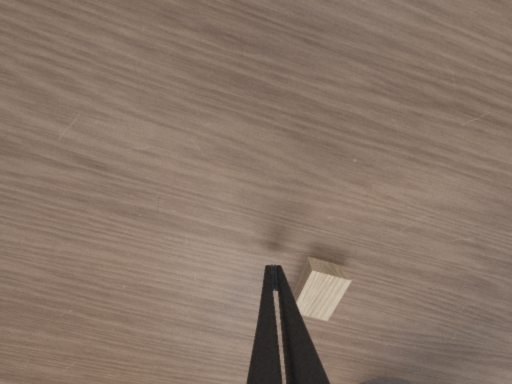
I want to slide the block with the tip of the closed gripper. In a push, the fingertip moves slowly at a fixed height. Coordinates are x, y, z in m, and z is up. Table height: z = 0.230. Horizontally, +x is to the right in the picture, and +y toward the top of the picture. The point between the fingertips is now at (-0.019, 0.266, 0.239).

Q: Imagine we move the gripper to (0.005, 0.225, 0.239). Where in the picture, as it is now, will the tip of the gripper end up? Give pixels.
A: (304, 314)

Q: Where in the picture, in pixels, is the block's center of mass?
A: (317, 289)

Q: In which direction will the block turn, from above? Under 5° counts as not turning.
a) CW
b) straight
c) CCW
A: c
